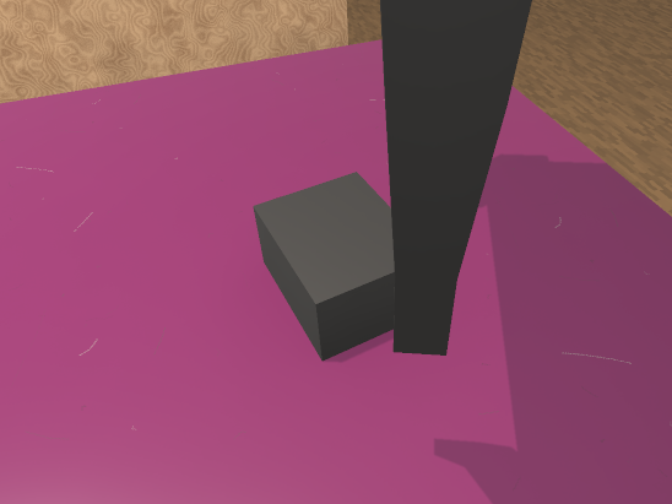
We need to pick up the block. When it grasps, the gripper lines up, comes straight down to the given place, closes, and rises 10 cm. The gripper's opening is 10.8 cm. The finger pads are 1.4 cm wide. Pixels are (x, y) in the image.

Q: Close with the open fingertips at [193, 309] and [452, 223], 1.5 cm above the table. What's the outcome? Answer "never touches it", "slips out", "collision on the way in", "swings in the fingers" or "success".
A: success
